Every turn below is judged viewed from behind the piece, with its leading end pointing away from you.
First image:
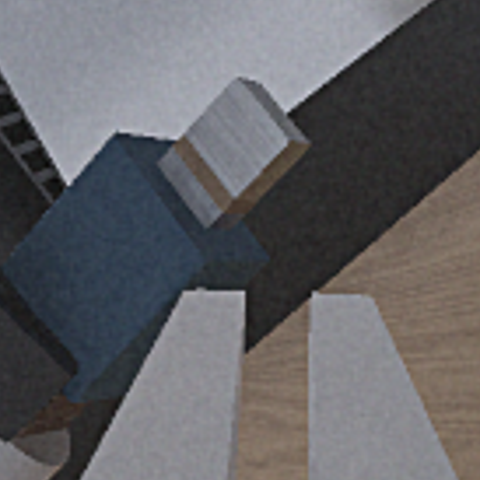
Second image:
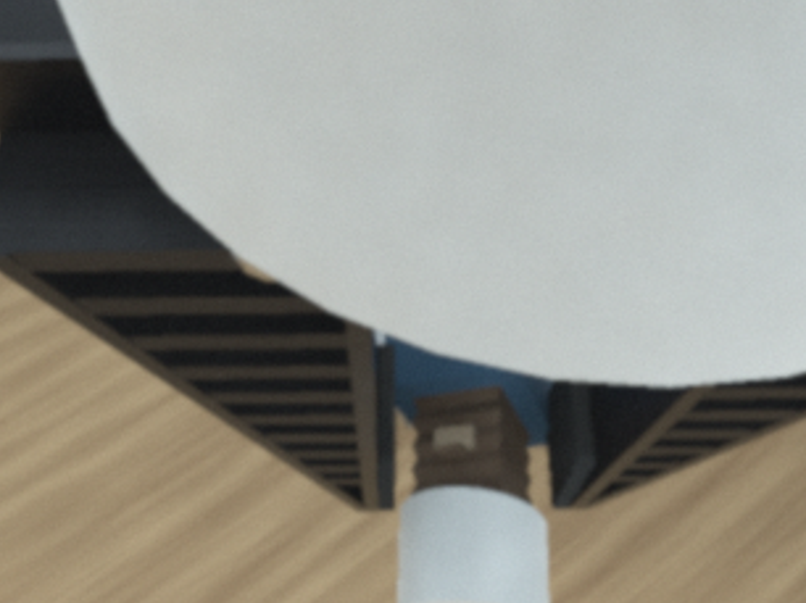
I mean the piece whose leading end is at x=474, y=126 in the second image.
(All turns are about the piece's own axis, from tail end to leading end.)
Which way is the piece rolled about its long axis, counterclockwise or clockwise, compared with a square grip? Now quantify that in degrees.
counterclockwise, 22°
